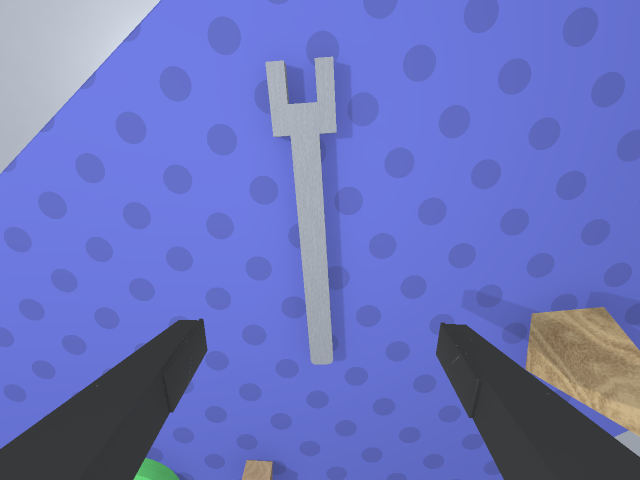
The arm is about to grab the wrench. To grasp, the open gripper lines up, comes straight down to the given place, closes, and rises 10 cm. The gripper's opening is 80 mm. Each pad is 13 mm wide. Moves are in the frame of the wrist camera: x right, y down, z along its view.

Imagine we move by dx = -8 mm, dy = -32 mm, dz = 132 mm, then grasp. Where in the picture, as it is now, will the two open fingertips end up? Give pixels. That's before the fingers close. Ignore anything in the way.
(258, 240) and (360, 241)

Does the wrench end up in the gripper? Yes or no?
Yes

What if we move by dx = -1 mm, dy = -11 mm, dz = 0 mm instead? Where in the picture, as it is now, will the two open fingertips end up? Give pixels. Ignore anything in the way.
(201, 302) and (433, 305)

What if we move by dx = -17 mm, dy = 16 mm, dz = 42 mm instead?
(202, 341) and (367, 343)

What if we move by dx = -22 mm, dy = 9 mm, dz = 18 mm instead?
(168, 342) and (366, 345)

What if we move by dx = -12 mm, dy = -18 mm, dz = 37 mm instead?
(210, 271) and (381, 273)

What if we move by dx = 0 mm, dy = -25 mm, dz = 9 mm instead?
(214, 259) and (428, 262)

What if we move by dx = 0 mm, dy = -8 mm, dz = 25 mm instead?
(228, 297) and (414, 300)

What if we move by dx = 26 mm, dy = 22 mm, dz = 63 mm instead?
(295, 338) and (440, 340)

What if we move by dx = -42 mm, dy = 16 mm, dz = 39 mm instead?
(149, 343) and (317, 346)
